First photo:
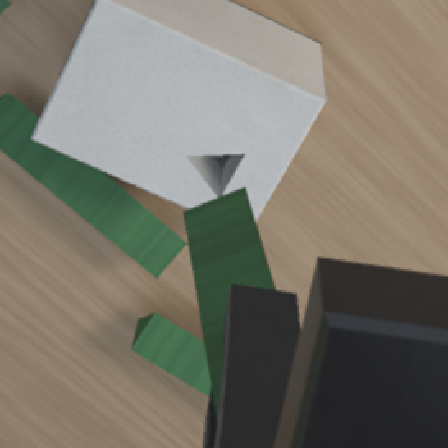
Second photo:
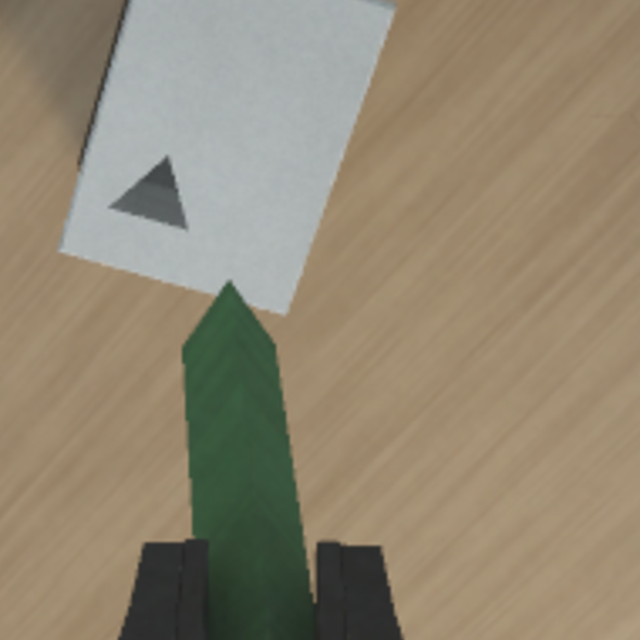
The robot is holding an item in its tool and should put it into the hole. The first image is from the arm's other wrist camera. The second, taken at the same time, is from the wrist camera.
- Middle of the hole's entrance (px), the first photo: (217, 170)
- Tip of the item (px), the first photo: (221, 214)
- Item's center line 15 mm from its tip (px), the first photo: (231, 258)
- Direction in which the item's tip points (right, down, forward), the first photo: [-0.13, -0.30, 0.94]
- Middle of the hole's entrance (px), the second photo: (155, 197)
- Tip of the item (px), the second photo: (228, 323)
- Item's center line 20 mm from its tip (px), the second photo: (240, 433)
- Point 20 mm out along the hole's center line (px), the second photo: (144, 258)
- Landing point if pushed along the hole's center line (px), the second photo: (234, 203)
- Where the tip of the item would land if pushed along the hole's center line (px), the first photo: (229, 121)
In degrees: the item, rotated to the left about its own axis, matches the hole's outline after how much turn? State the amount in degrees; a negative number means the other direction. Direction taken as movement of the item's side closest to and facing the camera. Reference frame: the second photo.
-17
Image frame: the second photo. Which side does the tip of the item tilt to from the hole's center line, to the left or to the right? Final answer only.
Left
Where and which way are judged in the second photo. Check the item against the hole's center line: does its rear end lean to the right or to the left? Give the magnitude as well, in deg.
6 degrees right
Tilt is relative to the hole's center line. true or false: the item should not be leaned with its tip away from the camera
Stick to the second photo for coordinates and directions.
false
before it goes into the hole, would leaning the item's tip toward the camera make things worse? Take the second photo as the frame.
yes
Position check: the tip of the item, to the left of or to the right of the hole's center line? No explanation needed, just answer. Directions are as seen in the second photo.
Right
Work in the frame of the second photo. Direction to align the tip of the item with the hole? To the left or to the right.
Left
